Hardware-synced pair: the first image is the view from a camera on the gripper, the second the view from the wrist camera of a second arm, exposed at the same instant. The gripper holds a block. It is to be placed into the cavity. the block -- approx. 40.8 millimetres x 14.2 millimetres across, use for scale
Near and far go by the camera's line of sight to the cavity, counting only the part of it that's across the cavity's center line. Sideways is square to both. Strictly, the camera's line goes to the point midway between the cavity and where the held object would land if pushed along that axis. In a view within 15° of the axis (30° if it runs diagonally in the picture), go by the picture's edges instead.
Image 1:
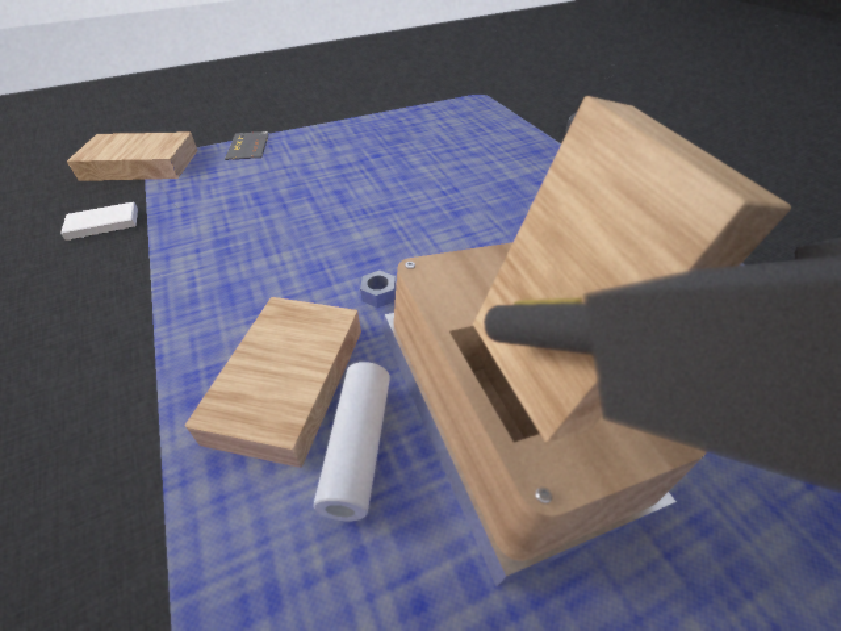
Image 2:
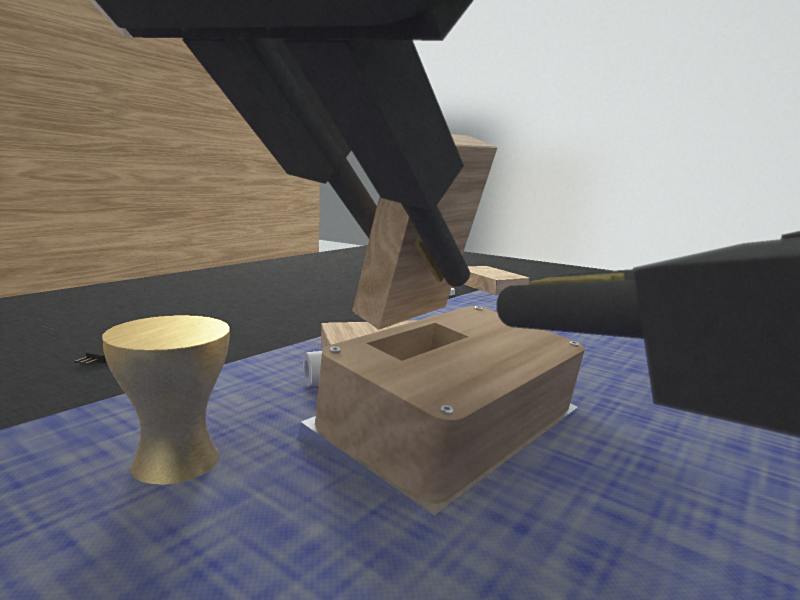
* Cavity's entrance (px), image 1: (504, 374)
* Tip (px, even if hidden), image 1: (525, 375)
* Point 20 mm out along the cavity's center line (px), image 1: (518, 330)
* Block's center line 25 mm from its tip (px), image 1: (568, 310)
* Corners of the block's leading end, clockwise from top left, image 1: (474, 326), (509, 323), (584, 431), (545, 441)
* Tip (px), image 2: (401, 309)
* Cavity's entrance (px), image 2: (420, 339)
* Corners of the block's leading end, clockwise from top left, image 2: (353, 312), (420, 292), (443, 307), (378, 329)
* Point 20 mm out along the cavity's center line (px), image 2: (427, 294)
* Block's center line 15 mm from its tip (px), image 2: (410, 276)
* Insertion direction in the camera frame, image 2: [-0.14, 0.94, 0.31]
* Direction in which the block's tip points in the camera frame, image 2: [-0.24, 0.86, 0.44]
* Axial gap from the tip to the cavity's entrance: 0.0143 m
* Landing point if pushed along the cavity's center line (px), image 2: (396, 342)
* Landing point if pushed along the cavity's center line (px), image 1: (513, 405)
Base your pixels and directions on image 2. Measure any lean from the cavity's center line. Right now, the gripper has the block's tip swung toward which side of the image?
Left
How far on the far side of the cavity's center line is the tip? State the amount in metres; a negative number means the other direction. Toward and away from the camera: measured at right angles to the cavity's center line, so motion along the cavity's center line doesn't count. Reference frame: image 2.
-0.0074
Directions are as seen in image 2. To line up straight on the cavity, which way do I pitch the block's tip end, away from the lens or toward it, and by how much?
Toward the lens, 8°
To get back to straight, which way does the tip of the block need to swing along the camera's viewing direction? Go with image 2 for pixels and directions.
Toward the camera
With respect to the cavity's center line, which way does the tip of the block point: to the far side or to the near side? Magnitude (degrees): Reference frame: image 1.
6° to the near side
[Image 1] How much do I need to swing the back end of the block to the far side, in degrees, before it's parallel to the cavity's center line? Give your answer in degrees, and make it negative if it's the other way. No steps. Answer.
-6
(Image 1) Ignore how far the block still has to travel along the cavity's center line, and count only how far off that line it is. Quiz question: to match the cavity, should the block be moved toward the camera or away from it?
Away from it
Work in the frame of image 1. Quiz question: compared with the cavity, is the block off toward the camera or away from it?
Toward it
